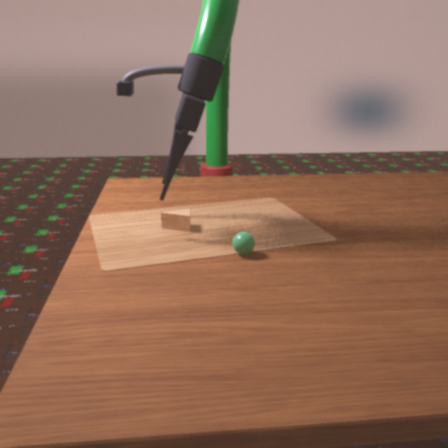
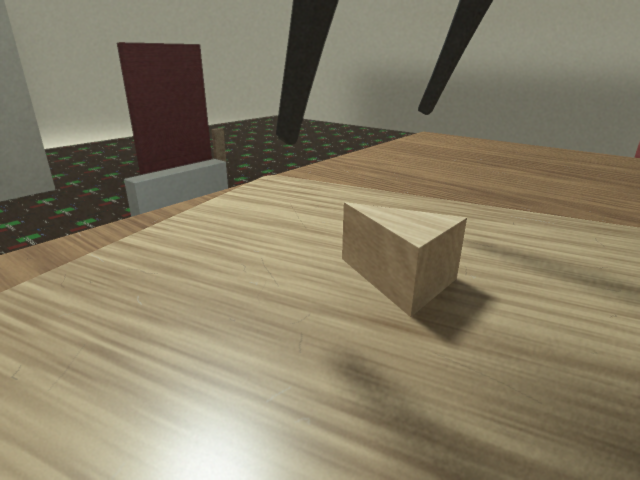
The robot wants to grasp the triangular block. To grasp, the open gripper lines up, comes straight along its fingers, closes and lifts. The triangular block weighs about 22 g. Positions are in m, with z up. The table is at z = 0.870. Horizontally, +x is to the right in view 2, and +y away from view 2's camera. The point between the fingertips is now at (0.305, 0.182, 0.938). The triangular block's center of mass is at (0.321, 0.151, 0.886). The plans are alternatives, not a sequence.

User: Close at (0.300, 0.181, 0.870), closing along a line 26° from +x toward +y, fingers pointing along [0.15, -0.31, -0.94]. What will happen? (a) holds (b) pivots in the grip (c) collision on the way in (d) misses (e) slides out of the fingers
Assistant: c

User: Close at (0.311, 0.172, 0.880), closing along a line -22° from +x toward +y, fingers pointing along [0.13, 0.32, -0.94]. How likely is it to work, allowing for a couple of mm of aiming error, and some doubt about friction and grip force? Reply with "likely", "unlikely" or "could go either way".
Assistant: could go either way

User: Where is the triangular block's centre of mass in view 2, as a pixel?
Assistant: (403, 252)

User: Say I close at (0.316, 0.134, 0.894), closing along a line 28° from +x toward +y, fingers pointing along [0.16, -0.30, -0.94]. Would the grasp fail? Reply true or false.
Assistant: false

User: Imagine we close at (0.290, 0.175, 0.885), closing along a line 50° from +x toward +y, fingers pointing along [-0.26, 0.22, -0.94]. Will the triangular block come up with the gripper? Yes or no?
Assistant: Yes

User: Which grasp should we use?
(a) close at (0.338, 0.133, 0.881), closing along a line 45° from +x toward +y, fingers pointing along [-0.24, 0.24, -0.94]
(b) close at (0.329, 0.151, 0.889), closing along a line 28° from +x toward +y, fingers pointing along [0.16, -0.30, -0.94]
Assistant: (b)

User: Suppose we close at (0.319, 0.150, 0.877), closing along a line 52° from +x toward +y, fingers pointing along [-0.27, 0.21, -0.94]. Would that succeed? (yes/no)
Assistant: yes

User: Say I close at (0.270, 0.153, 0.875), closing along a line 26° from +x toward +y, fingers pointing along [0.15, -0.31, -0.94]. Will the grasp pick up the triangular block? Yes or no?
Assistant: No

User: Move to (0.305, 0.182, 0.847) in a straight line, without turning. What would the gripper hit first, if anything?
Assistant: The table
